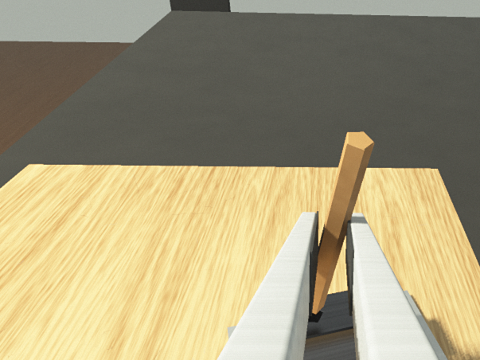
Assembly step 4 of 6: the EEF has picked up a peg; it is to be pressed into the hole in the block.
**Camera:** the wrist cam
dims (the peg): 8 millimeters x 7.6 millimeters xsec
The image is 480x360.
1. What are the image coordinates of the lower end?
[313, 305]

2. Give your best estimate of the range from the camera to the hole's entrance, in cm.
19.3 cm

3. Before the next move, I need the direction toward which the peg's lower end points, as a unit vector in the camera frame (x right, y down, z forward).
[-0.22, 0.70, 0.68]

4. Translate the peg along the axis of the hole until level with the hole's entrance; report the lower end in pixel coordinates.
[313, 319]

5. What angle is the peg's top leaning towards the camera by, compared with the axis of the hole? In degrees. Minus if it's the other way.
14

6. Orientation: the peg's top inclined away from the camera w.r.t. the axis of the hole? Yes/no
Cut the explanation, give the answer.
no

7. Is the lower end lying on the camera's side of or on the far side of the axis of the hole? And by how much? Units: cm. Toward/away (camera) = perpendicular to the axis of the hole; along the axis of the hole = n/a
camera's side, 0.3 cm

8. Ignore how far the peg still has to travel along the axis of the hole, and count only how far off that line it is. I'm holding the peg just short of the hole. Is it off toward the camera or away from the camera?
It's off toward the camera.

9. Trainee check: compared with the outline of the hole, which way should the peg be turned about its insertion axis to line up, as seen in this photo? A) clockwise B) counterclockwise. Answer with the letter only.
B

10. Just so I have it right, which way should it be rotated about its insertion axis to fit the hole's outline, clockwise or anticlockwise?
Anticlockwise

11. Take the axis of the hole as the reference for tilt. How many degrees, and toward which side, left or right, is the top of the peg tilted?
9 degrees, right

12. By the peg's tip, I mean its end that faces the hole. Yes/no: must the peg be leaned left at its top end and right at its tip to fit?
yes

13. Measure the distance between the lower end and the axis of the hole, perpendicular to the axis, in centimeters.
0.3 cm
